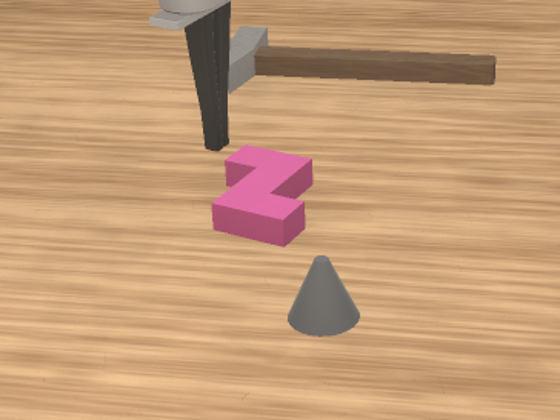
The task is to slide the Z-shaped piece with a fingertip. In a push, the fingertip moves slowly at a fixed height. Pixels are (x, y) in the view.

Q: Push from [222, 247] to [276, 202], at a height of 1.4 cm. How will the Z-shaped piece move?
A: It slides, and turns counterclockwise by about 15° (seen from above).
